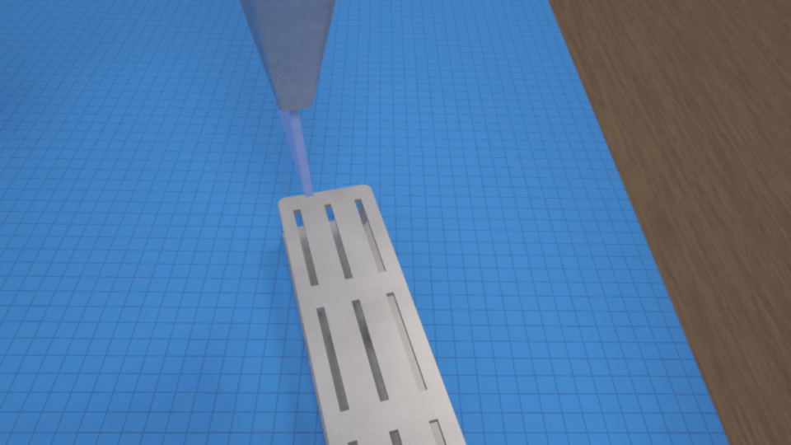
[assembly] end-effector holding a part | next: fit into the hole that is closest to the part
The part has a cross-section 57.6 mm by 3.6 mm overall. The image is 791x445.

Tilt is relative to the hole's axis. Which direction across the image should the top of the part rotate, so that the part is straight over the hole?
Right
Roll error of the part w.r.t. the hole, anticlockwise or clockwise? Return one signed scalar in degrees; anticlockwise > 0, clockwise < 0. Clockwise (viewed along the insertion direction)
2
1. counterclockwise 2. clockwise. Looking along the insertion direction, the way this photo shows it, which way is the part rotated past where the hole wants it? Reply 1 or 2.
1
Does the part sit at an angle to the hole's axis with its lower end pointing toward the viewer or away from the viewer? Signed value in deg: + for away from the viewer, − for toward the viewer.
0
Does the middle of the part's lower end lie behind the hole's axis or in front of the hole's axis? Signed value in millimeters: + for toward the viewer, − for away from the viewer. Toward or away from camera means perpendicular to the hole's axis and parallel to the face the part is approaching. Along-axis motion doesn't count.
0.9
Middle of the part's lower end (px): (296, 156)
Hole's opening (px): (305, 245)
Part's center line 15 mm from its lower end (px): (291, 132)
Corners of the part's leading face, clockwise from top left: (281, 121), (288, 120), (313, 195), (305, 197)
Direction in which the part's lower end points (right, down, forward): [0.02, 0.67, 0.74]
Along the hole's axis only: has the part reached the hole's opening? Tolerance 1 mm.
No
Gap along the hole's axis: 67.3 mm
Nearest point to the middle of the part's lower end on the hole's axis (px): (294, 155)
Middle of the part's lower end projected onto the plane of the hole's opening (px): (306, 246)
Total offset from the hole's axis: 1.2 mm
